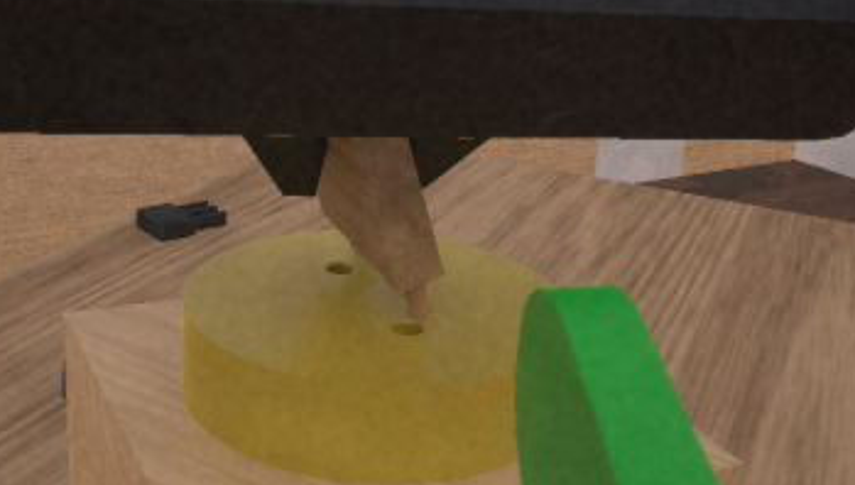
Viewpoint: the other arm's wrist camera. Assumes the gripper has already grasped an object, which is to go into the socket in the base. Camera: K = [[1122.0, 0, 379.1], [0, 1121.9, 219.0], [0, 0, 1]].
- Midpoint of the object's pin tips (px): [391, 280]
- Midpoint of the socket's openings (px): [371, 296]
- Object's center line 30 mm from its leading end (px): [350, 143]
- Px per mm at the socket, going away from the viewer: 2.1
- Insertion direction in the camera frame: [-0.06, 0.94, 0.33]
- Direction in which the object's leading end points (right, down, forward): [0.25, 0.85, 0.45]
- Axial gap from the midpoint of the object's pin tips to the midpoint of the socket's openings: 1.1 mm
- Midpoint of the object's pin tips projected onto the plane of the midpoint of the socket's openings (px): [390, 285]
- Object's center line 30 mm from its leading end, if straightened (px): [402, 131]
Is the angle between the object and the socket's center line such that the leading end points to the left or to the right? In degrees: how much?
Right, 18°
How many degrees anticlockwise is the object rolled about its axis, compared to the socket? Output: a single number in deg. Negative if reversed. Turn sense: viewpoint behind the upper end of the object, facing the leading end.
-4
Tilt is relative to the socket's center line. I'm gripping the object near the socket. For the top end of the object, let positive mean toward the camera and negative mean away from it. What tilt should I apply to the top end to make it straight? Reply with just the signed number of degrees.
-9
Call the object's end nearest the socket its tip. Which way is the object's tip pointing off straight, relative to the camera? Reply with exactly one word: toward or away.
away
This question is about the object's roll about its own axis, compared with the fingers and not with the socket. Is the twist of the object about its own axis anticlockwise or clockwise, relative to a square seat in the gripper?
Anticlockwise
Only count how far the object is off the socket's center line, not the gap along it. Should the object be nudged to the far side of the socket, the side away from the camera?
No
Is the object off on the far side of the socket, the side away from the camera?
Yes
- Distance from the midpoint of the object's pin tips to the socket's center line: 6.9 mm
